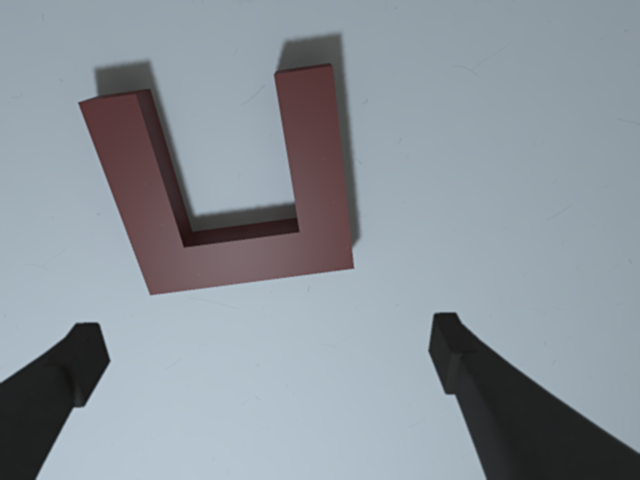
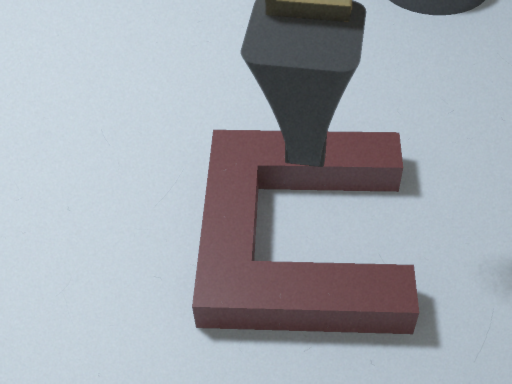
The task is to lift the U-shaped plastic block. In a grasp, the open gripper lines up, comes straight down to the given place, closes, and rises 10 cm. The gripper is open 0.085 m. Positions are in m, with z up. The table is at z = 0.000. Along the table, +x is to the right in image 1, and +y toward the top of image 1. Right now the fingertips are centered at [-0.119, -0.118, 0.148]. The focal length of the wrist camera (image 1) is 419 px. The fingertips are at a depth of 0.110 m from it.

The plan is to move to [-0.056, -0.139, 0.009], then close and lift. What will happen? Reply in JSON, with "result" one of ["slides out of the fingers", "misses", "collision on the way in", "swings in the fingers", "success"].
{"result": "collision on the way in"}

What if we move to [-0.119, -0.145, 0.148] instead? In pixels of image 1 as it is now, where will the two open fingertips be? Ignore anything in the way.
[127, 413] and [419, 403]

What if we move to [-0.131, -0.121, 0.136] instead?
[85, 323] and [378, 315]

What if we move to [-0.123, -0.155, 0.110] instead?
[159, 352] and [381, 345]

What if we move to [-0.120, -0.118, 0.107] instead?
[153, 263] and [396, 258]

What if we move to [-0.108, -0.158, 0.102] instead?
[204, 343] and [413, 336]

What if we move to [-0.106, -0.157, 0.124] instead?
[197, 381] and [434, 374]

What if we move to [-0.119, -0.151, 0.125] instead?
[156, 371] and [400, 363]
